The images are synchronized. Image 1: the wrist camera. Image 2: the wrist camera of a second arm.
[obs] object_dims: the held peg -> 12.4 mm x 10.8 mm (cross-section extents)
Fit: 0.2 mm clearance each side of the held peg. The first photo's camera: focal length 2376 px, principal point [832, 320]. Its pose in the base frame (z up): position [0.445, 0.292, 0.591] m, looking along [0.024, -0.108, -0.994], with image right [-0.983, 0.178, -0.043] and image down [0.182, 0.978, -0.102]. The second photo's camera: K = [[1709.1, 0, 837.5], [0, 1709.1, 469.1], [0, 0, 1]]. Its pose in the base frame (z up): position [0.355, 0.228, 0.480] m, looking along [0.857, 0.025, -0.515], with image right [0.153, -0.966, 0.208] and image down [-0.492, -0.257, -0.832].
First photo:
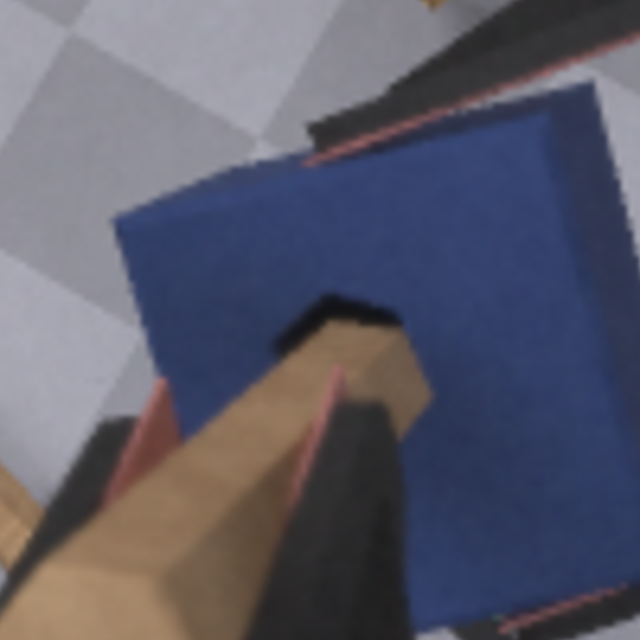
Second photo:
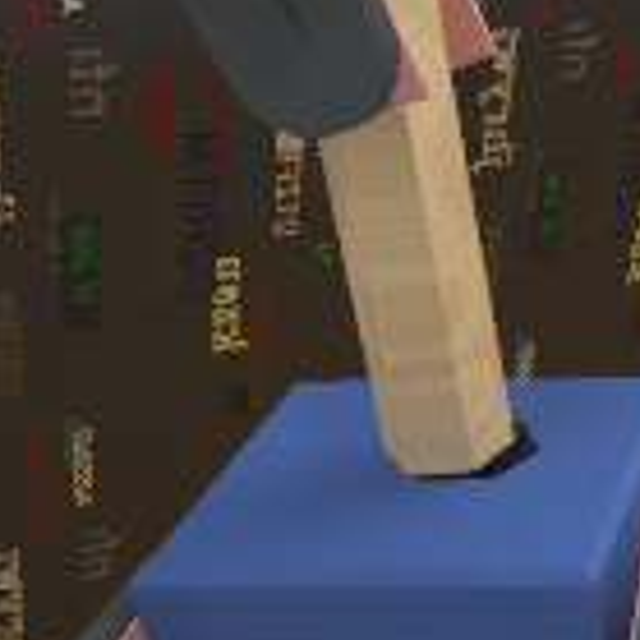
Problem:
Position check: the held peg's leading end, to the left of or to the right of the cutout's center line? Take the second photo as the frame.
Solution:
left
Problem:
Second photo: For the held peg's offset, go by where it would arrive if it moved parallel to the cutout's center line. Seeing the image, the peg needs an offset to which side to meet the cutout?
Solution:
The right
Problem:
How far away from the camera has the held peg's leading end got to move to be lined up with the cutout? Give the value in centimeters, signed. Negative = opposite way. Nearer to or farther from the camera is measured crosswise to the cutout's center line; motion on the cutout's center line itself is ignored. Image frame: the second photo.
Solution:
0.00
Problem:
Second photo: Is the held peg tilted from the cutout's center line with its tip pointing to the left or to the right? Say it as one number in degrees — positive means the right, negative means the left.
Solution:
0.0
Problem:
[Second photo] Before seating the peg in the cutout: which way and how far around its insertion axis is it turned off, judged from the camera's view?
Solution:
counterclockwise 8.3°
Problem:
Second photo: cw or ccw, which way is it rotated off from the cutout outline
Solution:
ccw
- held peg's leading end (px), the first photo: [361, 386]
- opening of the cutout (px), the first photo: [346, 364]
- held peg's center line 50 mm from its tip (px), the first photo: [217, 535]
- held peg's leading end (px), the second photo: [450, 448]
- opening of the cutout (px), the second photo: [474, 449]
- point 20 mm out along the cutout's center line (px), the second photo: [438, 257]
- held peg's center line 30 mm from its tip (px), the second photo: [391, 148]
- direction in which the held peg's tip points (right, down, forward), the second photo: [0.06, 0.87, 0.49]
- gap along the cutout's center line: 0.06 cm
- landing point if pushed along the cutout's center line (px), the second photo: [451, 454]
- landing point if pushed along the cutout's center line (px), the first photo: [362, 385]
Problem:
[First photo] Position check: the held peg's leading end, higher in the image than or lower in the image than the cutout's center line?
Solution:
lower
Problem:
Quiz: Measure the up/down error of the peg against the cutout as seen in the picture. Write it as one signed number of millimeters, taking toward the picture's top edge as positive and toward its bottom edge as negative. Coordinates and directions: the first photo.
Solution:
-1.8 mm
